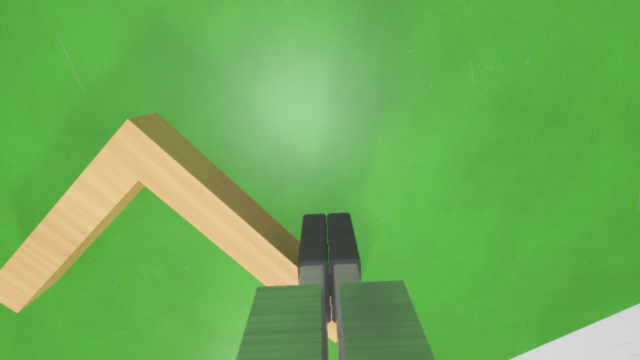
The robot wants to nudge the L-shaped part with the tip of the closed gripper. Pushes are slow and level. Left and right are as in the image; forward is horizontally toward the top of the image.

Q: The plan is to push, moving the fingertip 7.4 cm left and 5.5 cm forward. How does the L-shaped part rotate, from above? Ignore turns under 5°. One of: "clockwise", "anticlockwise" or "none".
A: none
